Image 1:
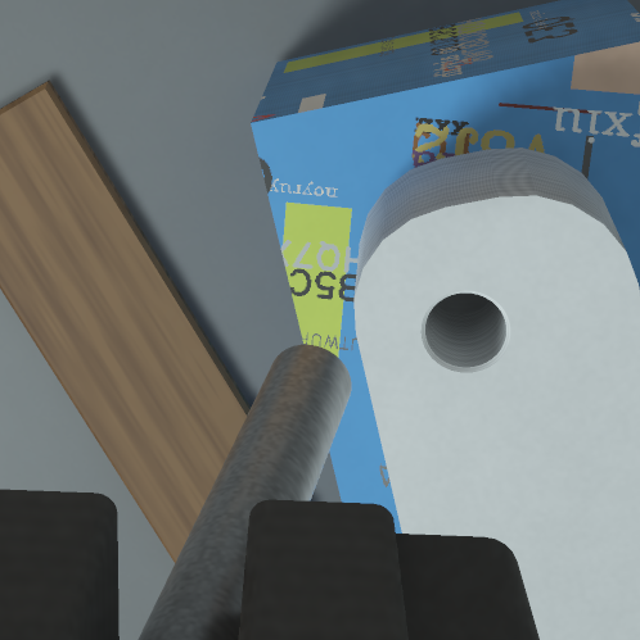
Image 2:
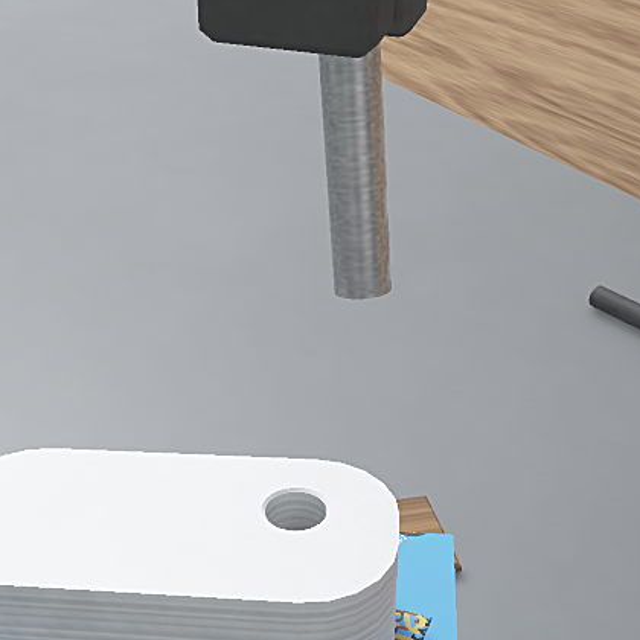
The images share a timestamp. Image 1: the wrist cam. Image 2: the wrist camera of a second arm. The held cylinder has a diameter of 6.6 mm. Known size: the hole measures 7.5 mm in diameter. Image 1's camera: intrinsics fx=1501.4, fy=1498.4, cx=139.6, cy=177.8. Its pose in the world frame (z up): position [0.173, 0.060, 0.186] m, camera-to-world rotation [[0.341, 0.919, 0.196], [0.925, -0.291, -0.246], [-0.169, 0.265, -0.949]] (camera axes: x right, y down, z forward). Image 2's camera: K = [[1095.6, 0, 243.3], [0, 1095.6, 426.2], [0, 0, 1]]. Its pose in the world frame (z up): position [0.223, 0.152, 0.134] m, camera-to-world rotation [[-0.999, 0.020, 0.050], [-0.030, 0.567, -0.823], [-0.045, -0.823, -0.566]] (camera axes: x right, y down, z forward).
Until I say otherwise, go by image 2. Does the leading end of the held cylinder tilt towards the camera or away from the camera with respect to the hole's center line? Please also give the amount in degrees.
Towards, 10 degrees
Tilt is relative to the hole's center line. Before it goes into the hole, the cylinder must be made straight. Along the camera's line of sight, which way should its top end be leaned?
Toward the camera
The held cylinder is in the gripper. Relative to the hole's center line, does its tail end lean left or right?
Left
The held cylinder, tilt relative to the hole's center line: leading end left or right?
Right
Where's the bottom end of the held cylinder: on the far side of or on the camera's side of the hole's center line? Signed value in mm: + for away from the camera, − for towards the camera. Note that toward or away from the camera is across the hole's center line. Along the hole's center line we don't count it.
11.3
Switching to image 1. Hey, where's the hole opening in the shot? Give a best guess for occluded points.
[465, 331]
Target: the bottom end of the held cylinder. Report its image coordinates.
[310, 381]
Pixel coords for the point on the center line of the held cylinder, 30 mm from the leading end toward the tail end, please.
[209, 615]
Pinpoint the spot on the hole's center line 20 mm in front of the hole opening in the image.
[475, 421]
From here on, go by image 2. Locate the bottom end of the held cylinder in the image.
[362, 290]
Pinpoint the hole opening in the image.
[295, 508]
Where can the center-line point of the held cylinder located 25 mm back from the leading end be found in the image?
[350, 64]
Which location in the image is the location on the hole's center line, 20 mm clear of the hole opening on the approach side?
[292, 365]
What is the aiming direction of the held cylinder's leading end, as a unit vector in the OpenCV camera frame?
[0.10, 0.91, 0.41]
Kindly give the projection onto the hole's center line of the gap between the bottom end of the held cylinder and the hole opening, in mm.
23.3 mm
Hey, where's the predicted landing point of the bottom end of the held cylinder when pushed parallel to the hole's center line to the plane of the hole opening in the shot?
[359, 453]
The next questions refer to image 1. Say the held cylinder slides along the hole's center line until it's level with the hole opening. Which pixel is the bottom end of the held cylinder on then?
[325, 284]
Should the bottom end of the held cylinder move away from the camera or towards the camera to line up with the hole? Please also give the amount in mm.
Away, 4.2 mm
